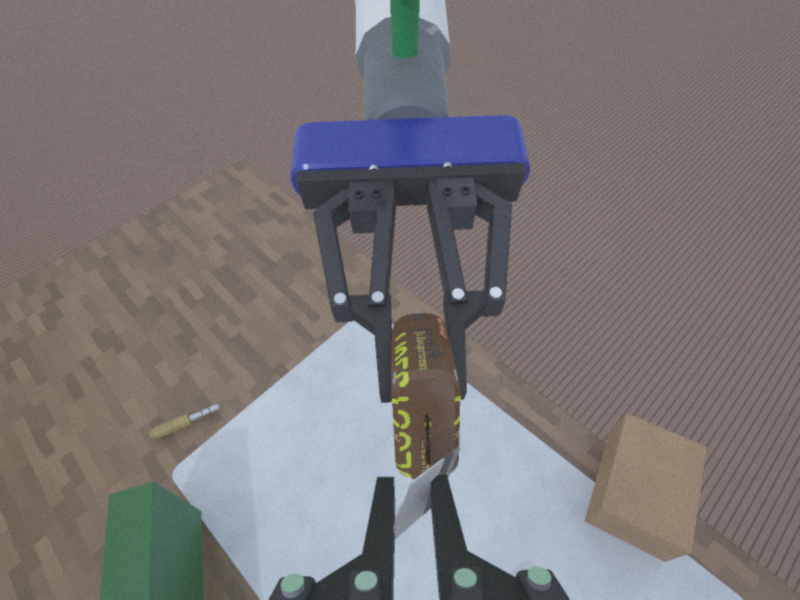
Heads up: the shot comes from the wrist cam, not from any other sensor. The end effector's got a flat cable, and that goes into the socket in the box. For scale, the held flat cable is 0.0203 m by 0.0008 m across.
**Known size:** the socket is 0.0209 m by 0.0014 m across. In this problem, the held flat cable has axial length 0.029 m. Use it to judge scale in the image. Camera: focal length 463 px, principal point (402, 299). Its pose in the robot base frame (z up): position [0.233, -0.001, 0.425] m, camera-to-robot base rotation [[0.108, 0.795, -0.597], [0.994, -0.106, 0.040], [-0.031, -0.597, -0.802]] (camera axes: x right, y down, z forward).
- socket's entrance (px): (427, 440)
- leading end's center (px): (448, 474)
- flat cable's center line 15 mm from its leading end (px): (423, 494)
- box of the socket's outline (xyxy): [425, 414, 430, 465]
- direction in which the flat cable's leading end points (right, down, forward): [0.54, -0.06, 0.84]
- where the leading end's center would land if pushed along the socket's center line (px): (444, 447)
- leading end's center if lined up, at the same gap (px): (430, 467)
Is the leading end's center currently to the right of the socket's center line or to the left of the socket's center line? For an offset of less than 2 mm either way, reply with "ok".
right
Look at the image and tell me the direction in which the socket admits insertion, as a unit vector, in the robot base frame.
[-0.87, 0.06, -0.49]
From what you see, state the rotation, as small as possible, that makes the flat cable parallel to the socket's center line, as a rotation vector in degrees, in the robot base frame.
[-15, 20, 29]
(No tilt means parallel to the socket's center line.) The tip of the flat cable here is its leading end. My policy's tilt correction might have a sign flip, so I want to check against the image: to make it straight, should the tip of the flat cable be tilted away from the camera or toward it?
The tip should be tilted toward the camera.
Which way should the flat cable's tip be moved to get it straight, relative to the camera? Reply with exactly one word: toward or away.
toward
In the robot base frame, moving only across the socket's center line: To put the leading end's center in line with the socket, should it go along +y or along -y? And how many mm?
-y, 5.3 mm
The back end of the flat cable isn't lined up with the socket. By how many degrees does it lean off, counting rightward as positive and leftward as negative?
-31°
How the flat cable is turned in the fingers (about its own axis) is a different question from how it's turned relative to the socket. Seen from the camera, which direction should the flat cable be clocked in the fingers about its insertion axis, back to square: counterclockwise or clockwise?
counterclockwise
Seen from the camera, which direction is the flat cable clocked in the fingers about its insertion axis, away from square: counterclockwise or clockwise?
clockwise
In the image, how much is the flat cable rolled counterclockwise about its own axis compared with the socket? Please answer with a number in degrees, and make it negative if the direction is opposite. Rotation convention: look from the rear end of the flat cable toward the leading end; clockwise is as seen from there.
-17
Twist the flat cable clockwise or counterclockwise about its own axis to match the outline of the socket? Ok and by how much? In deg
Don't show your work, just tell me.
counterclockwise, 17°
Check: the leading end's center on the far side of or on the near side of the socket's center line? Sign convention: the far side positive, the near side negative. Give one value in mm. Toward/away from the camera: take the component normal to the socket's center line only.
+3.8
